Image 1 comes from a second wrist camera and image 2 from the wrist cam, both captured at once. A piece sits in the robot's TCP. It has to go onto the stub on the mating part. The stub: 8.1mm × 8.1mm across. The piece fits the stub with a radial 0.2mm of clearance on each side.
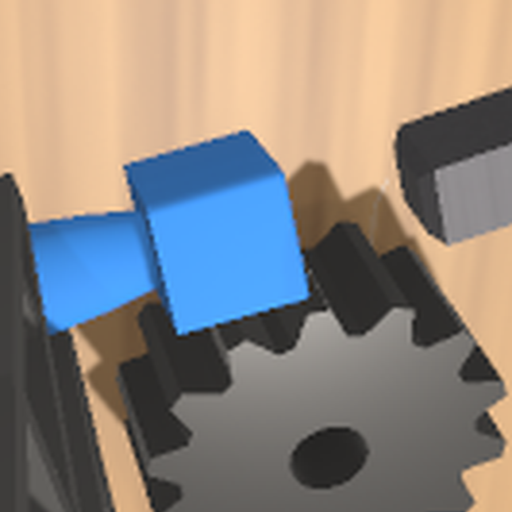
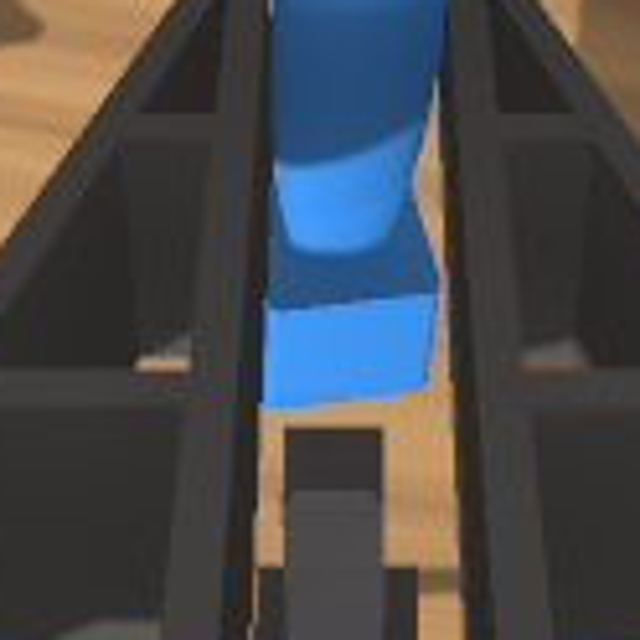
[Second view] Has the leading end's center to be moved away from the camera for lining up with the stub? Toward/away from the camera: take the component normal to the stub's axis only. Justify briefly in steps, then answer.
The second view: leading end at (330, 337), stub at (333, 459)
The first view: leading end at (278, 211), stub at (410, 189)
Let g be the gap along the axis, d the offset away from the second view's camera, and s the offset to the right in the second view
s ≈ -0.1 mm
In the second view it looks 9.2 mm out along the axis: 0.57 g + 0.82 d = 9.2
In the first view it looks 11.2 mm out along the axis: 0.98 g + 0.17 d - 0.12 s = 11.2
Solving: g = 10.8 mm, d = 3.7 mm
Final answer: No
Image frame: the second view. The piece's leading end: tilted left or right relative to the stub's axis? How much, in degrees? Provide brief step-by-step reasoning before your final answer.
Leading end at (330, 337)
30 mm back along its center line: (356, 57)
If it were straight, that would be at (326, 56)
The difference has a component of 29.8 px right
At about 14.91 px/mm, that's 29.8 / 14.91 = 2.0 mm
Its rear end leans asin(2.0 / 30) = 4° that way, so its leading end points left
Final answer: Left, 4°
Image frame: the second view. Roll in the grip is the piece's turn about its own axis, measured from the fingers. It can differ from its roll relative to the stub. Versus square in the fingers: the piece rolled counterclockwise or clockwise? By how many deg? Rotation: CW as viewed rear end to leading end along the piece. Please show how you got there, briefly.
Across its leading end, its midline runs from (249, 347) to (410, 327)
Square in the fingers, that would run from (248, 334) to (412, 340)
So it's rolled about 12° counterclockwise
Final answer: Counterclockwise, 12°
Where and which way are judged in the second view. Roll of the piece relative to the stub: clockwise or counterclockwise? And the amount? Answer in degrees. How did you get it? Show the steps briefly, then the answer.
Across its leading end, its midline runs from (249, 347) to (410, 327)
Matched to the stub, that would run from (248, 334) to (412, 340)
So it's rolled about 12° counterclockwise
Final answer: Counterclockwise, 12°
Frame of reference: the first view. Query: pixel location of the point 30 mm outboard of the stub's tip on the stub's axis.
(82, 301)
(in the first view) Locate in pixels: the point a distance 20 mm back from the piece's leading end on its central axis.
(63, 272)
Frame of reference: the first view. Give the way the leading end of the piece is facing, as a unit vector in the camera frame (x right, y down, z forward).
[0.96, -0.28, -0.04]
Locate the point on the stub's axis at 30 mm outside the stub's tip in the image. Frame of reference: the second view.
(330, 205)
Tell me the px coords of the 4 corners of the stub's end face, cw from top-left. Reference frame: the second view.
(298, 429), (369, 429), (370, 490), (296, 490)
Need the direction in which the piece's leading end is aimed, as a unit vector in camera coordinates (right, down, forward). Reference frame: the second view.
[-0.07, 0.73, 0.68]
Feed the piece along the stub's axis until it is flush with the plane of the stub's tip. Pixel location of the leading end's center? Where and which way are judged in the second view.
(331, 421)
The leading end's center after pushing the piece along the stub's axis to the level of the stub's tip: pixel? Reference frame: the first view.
(395, 171)
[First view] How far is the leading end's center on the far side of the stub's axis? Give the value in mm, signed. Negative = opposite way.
3.0
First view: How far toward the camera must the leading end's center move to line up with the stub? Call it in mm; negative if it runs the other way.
3.0
